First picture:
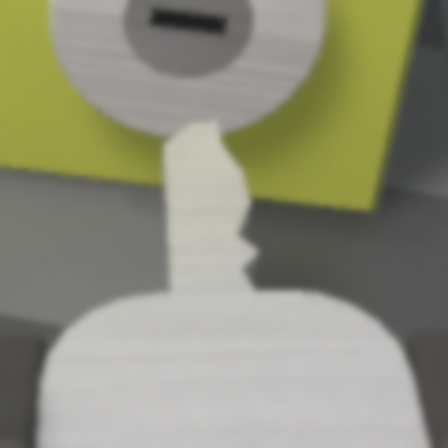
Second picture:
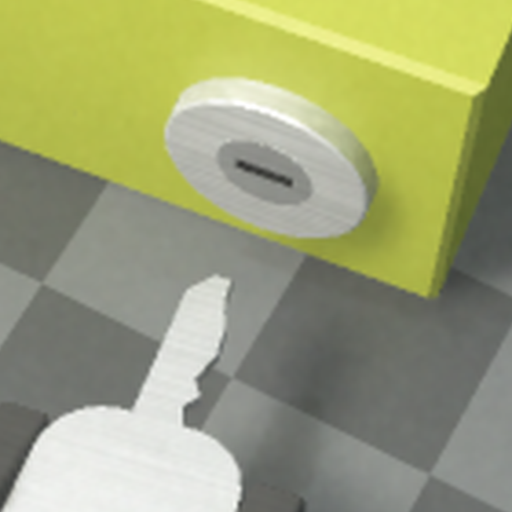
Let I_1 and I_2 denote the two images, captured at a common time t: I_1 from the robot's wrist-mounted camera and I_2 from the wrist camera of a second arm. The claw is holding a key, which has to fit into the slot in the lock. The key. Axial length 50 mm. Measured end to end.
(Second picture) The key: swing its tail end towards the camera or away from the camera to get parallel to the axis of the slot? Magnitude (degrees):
0°
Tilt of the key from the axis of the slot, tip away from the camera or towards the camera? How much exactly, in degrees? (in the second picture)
0°
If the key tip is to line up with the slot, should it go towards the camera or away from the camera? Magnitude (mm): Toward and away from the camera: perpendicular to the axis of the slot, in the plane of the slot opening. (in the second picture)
Towards, 0.3 mm
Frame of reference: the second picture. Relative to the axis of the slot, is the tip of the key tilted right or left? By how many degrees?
Left, 1°
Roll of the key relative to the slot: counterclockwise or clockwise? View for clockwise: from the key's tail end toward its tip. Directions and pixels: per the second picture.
Counterclockwise
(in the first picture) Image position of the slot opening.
[188, 21]
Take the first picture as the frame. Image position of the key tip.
[204, 131]
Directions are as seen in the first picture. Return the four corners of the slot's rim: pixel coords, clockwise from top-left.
[152, 7], [227, 17], [224, 35], [149, 25]
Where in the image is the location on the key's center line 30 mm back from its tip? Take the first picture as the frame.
[226, 386]
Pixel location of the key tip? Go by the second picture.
[223, 282]
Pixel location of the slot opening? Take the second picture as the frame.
[264, 173]
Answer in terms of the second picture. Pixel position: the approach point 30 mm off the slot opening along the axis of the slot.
[175, 358]
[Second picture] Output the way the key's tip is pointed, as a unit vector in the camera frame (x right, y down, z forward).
[0.37, -0.84, 0.40]
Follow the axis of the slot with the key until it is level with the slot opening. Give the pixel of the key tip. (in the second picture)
[272, 178]
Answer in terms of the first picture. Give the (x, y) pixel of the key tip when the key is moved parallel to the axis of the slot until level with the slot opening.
[199, 27]
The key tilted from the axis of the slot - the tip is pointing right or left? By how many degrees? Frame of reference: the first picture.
Left, 1°
